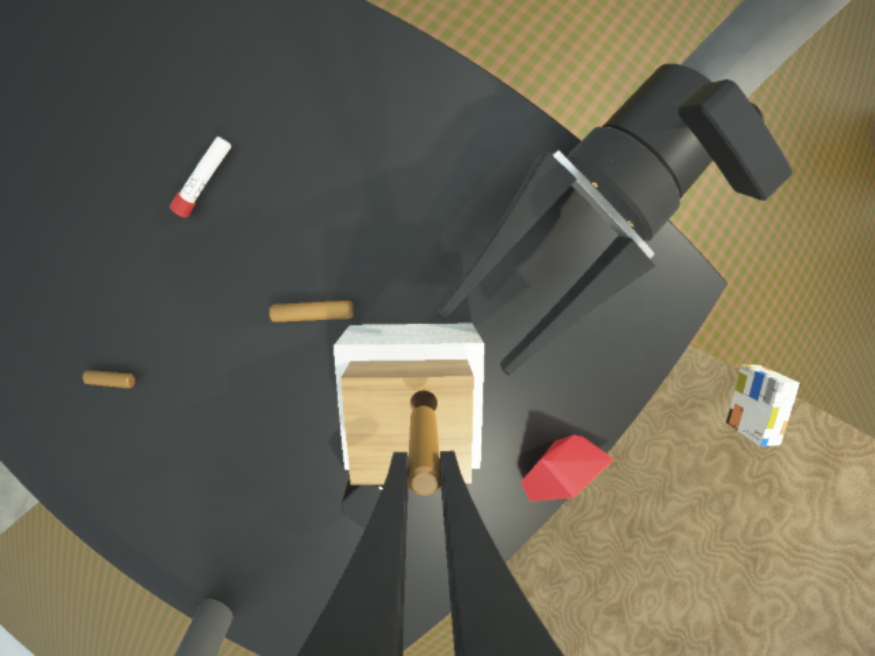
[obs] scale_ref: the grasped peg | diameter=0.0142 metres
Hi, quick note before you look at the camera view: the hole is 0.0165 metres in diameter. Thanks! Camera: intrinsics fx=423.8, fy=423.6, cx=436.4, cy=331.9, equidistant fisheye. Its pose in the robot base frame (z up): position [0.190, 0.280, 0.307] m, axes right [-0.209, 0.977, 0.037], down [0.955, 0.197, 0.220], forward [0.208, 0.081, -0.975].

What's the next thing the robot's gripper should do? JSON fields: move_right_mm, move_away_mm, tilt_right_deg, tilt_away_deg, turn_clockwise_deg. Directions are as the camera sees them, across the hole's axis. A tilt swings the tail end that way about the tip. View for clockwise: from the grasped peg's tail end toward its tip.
{"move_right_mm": 0.4, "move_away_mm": -0.8, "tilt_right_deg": 0, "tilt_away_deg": 0, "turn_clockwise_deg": 0}
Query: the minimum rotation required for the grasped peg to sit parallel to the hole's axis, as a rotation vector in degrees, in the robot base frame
[0, 0, 0]
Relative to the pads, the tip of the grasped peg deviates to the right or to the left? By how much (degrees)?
0°
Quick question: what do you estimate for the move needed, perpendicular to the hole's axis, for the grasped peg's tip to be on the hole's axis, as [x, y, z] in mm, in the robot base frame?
[-0.8, 0.2, 0.0]
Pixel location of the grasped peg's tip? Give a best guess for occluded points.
(423, 416)
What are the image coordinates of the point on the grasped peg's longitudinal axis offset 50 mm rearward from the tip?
(424, 461)
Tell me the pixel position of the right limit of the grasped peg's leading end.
(432, 416)
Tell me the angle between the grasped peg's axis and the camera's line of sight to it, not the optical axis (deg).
24°
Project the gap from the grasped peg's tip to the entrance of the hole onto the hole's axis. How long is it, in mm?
17.2 mm
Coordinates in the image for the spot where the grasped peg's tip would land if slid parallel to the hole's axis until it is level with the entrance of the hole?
(423, 404)
